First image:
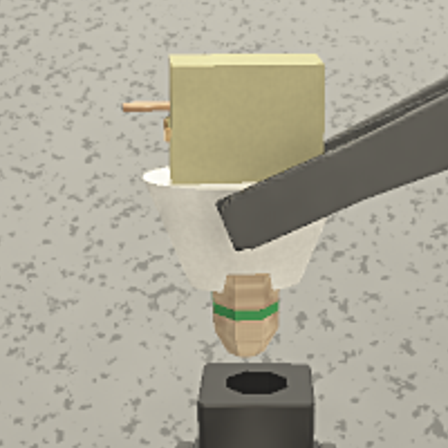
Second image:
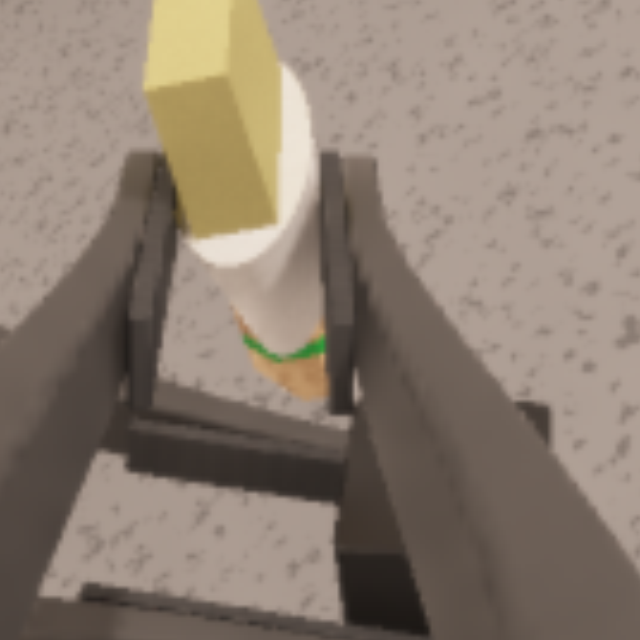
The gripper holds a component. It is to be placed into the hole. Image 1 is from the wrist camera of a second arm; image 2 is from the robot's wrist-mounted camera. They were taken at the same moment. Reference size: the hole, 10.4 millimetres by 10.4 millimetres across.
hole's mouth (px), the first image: (256, 382)
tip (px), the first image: (245, 347)
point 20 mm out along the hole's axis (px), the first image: (257, 267)
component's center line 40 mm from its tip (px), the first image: (245, 72)
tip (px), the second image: (317, 376)
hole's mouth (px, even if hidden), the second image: (445, 472)
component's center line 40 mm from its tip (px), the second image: (197, 25)
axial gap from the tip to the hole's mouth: 10.5 mm
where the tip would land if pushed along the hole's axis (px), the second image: (326, 453)
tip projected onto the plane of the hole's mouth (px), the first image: (245, 409)
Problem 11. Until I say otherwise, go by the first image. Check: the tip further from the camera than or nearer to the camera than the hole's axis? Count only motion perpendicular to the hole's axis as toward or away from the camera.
nearer
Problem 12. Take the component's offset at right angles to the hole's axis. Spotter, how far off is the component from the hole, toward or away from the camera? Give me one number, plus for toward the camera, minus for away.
+11.4 mm
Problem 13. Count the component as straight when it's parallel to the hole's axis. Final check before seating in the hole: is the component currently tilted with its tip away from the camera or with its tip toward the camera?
It is tilted with its tip 9° away from the camera.
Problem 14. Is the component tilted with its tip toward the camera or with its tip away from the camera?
It's tilted 9° with its tip away from the camera.
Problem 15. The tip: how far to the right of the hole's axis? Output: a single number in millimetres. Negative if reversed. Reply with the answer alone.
-1.9
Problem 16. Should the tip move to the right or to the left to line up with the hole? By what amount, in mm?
right, 1.9 mm
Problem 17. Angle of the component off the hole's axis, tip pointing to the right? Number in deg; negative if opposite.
0
